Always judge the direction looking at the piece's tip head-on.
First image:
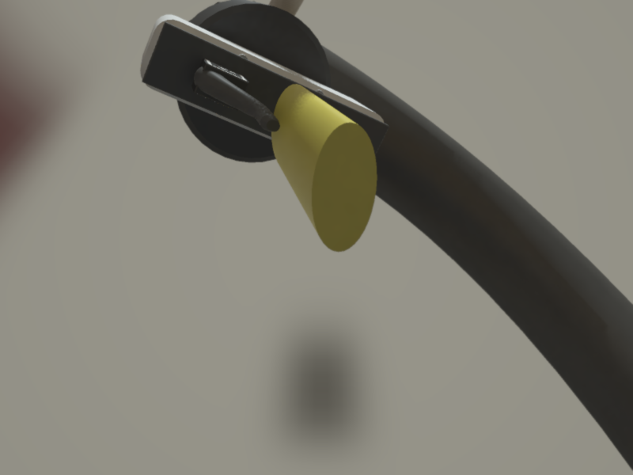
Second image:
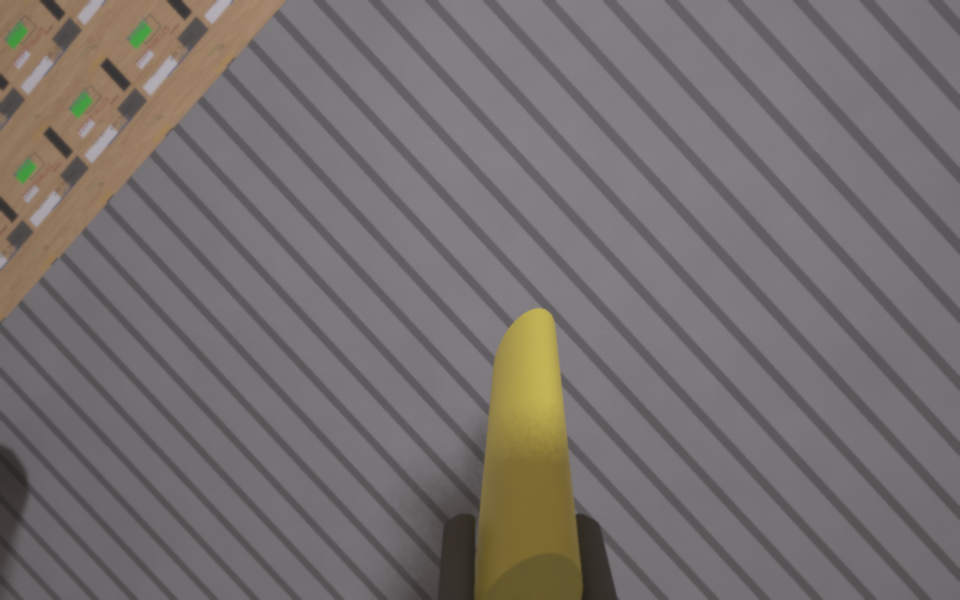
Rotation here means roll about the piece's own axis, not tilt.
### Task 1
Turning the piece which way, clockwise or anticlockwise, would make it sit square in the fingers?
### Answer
clockwise
